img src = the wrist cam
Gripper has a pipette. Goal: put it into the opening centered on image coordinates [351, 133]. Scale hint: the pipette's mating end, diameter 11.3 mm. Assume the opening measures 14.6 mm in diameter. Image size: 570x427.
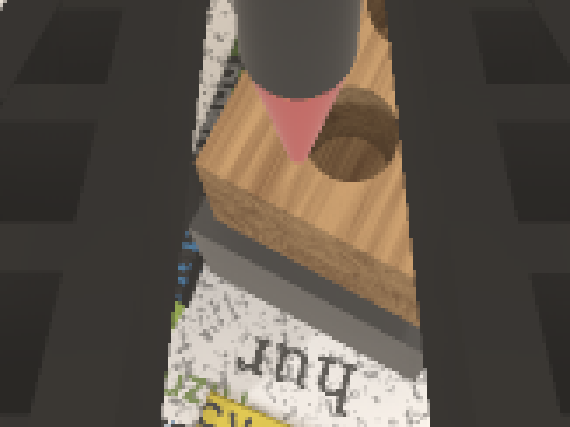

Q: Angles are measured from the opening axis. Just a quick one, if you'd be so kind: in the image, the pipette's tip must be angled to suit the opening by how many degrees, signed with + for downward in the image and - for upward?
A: -6°

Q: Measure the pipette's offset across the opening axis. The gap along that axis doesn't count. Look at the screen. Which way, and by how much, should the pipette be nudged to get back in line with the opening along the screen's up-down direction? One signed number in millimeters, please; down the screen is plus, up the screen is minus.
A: -13 mm

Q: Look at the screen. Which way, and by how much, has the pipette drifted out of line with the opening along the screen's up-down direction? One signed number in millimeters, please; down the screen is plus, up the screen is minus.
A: +13 mm

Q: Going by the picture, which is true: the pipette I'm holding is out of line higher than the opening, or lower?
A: lower

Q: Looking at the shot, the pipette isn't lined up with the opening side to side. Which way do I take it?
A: Right
